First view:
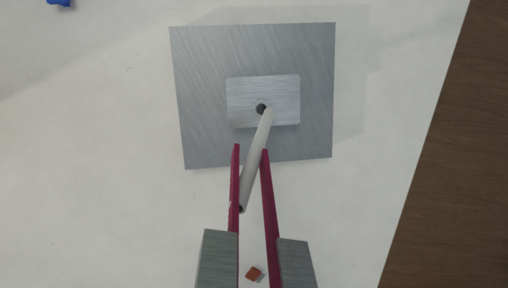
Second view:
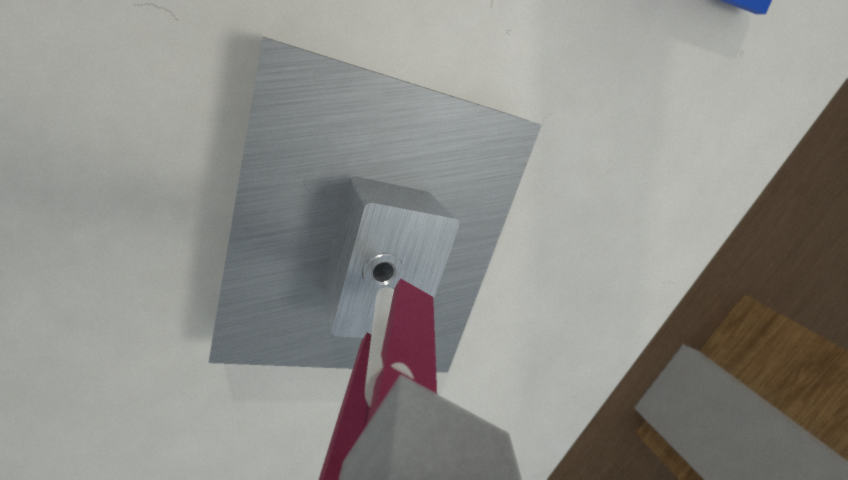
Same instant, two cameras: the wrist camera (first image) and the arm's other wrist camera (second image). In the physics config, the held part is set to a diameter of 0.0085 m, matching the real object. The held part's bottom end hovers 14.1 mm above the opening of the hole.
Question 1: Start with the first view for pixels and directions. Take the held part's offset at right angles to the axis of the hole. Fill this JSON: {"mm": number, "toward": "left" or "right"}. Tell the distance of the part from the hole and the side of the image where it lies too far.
{"mm": 3.6, "toward": "right"}
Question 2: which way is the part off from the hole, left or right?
right
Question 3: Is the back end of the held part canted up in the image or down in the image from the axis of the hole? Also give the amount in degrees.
19° down
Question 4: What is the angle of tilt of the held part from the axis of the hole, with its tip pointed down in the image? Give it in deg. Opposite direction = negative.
-19
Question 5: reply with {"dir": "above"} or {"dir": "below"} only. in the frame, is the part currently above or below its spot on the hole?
{"dir": "below"}
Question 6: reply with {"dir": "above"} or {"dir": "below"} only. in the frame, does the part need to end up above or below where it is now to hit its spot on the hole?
{"dir": "above"}
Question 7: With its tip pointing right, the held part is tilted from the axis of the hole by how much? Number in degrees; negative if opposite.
18
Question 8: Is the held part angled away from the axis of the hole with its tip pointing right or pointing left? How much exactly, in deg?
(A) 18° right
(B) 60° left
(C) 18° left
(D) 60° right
A
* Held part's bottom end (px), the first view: [269, 112]
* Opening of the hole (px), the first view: [261, 109]
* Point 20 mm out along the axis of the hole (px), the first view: [266, 112]
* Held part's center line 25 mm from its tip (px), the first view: [263, 128]
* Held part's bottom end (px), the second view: [387, 298]
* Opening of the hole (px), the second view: [383, 273]
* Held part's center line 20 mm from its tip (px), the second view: [387, 306]
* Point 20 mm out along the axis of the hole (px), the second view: [396, 298]
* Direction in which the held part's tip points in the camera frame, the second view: [-0.09, -0.02, 1.00]
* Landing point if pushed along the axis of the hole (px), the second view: [379, 280]
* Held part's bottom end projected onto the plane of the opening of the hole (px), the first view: [266, 110]
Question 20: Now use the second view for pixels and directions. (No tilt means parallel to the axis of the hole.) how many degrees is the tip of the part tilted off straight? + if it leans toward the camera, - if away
-27°
